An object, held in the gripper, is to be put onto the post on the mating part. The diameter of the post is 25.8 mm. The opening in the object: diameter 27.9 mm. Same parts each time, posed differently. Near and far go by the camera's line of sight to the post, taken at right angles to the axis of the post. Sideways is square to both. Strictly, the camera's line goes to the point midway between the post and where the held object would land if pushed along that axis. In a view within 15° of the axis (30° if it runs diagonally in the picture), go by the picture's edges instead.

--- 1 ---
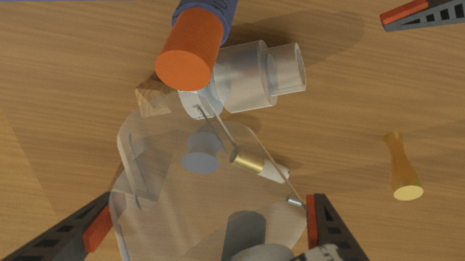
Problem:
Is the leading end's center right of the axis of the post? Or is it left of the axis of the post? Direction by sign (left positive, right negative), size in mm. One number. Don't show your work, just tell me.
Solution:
-3.1
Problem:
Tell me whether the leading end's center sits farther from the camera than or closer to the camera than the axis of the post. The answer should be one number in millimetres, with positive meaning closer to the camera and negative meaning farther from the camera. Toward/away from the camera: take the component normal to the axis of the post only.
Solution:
5.4
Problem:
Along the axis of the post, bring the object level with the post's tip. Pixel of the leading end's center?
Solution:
(192, 66)

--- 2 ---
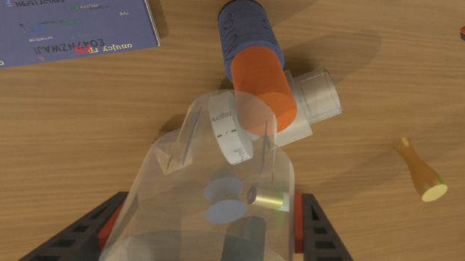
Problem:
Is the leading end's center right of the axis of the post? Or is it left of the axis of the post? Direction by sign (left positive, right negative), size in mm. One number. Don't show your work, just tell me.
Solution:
15.5
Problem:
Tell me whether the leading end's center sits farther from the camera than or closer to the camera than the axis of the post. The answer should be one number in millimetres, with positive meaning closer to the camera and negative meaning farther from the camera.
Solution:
8.0
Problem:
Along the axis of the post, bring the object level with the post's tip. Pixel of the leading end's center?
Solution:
(230, 110)

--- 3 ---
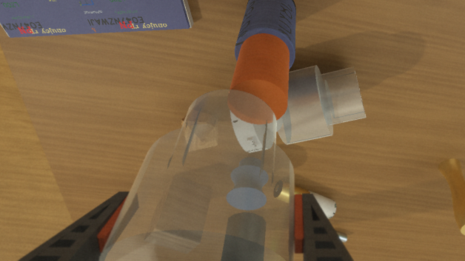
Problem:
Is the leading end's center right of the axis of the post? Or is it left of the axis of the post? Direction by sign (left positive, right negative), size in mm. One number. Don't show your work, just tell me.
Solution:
8.7
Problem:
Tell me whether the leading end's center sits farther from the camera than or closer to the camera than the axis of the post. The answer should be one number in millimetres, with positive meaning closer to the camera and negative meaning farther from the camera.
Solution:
-2.2
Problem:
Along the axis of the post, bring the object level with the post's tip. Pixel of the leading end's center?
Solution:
(236, 103)

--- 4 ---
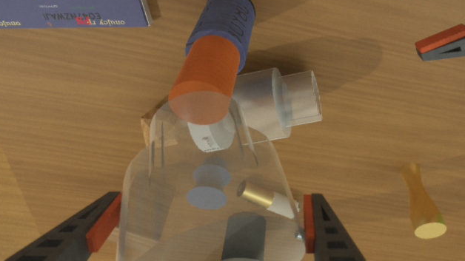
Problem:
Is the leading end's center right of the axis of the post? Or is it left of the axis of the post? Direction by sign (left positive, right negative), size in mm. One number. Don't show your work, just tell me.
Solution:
-3.1
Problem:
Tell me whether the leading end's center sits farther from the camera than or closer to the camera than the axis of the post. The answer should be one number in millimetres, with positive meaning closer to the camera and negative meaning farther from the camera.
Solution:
3.2
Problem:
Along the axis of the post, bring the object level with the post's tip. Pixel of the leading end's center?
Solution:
(207, 100)
